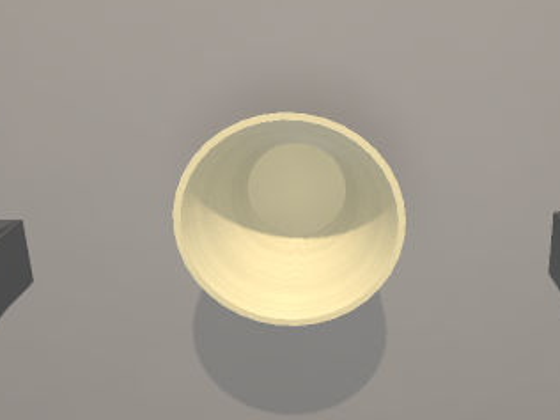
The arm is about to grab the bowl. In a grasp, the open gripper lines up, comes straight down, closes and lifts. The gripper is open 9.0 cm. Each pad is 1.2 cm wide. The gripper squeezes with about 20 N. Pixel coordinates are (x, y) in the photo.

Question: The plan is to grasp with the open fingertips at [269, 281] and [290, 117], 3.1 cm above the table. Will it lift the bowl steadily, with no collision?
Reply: No
